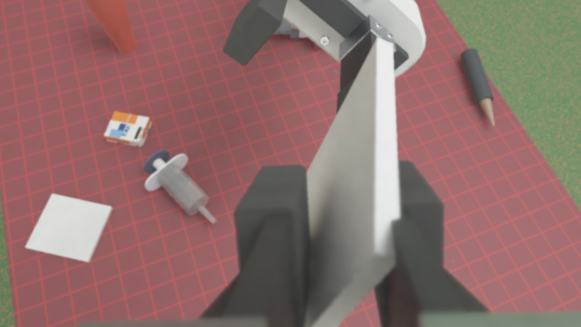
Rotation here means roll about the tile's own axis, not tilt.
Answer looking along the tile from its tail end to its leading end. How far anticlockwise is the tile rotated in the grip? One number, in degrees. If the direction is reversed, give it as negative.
-23
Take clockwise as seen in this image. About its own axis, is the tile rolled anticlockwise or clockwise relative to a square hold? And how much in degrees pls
23° clockwise
